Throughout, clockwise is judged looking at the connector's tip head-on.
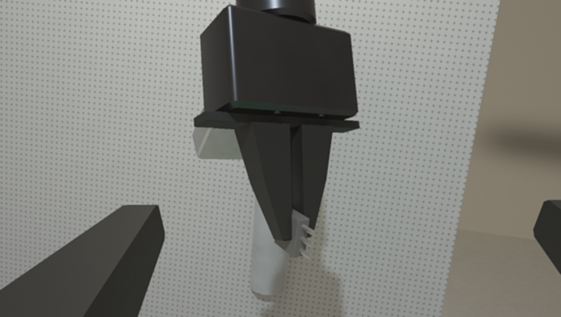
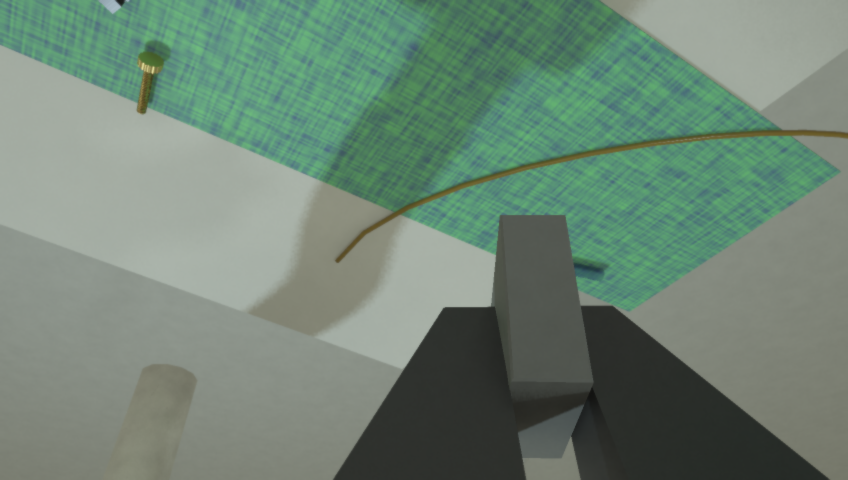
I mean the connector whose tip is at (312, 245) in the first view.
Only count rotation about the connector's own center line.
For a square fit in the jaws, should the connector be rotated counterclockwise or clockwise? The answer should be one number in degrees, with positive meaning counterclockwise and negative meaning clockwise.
-2
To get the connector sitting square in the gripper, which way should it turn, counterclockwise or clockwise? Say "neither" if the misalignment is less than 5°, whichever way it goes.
neither
